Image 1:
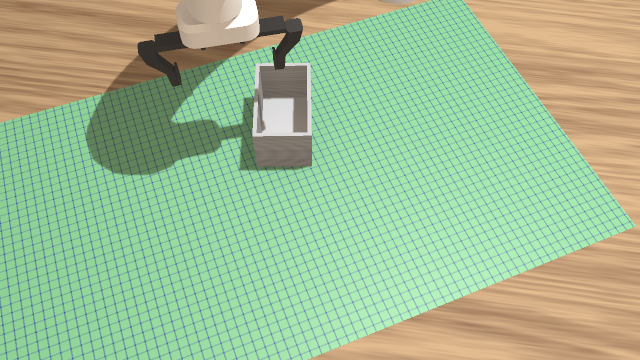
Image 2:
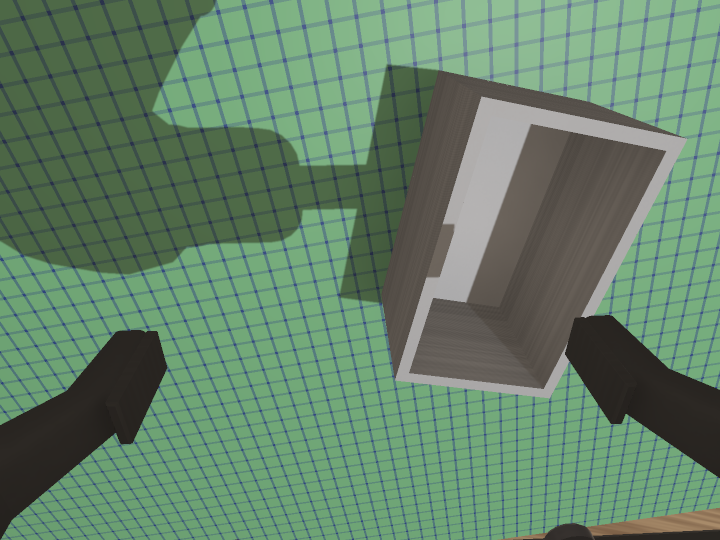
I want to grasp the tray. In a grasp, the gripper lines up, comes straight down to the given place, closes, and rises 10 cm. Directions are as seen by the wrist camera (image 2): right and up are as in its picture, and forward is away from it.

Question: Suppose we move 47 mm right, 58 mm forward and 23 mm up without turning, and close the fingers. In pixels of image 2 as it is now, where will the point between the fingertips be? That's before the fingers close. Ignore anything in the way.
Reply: (501, 249)

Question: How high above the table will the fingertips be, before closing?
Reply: 35 mm

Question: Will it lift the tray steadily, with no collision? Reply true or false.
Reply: true

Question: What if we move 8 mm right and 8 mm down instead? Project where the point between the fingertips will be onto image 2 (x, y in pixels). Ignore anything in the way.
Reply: (406, 380)

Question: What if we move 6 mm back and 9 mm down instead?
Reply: (369, 391)
